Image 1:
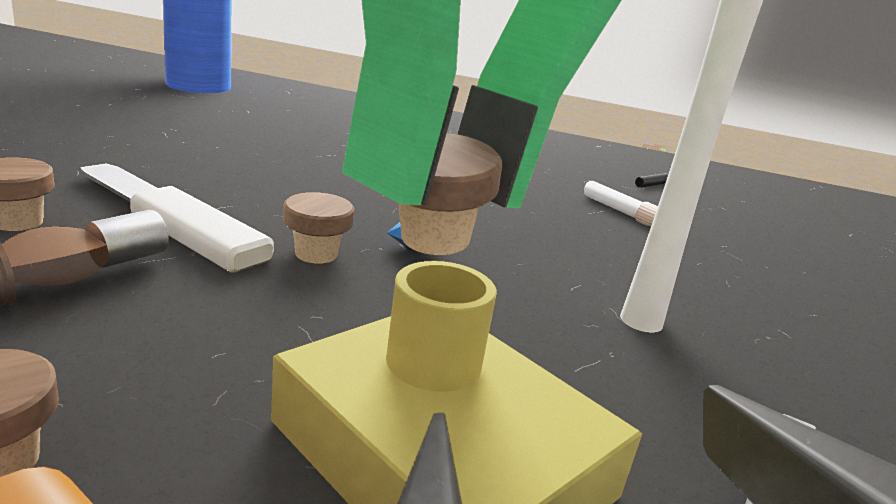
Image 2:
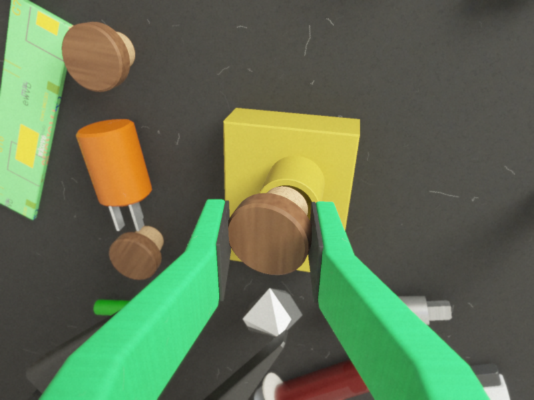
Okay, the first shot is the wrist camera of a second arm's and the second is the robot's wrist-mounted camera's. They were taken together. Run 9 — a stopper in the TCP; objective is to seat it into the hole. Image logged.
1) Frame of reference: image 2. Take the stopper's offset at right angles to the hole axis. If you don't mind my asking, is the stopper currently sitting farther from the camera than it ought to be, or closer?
closer

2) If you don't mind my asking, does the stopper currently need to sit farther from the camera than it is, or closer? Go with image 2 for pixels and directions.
farther

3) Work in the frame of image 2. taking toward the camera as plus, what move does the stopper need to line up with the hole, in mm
-7 mm

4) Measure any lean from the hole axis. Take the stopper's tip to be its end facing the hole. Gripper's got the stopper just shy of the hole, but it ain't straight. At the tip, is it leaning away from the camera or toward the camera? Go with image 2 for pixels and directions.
Toward

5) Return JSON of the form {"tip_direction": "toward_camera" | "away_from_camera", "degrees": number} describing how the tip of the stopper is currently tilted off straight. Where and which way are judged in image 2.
{"tip_direction": "toward_camera", "degrees": 4}

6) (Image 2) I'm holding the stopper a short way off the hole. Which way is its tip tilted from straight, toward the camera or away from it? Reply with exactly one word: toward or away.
toward

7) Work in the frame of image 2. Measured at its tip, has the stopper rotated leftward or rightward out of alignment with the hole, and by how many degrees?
Rightward, 6°

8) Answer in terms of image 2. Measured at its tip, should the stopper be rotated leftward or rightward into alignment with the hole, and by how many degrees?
Leftward, 6°

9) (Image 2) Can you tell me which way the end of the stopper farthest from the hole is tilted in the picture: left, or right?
Left
